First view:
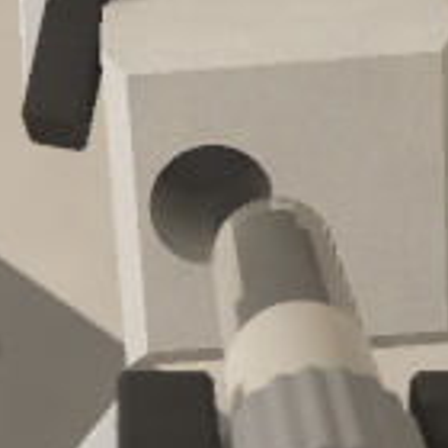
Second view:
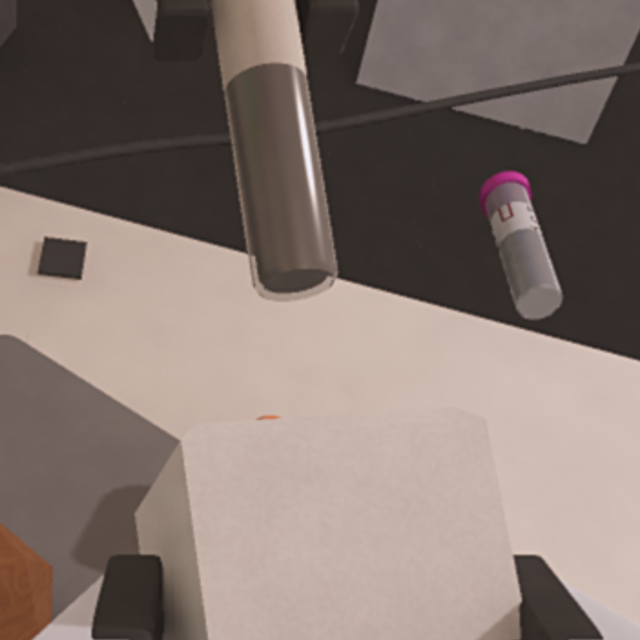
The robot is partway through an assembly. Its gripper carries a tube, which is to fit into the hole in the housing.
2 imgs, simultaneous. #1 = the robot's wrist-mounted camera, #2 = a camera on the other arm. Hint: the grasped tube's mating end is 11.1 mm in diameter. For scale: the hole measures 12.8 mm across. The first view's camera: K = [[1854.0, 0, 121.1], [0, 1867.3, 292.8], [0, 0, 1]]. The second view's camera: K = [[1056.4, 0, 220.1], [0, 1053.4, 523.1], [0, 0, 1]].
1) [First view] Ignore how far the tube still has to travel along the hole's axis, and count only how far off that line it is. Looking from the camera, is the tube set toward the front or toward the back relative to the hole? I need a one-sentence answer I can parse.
It is set toward the front.
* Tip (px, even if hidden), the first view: (273,254)
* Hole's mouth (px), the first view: (212,206)
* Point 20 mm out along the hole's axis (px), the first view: (222,271)
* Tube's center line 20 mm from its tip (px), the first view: (291,332)
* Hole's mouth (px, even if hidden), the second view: (352,446)
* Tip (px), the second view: (296,285)
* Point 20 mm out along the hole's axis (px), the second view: (327,301)
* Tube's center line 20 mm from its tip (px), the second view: (274,145)
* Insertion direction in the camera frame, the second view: [0.14, 0.97, -0.19]
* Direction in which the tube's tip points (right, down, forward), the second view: [0.13, 0.97, -0.19]
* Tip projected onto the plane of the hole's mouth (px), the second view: (322,444)
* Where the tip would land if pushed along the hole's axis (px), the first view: (257,185)
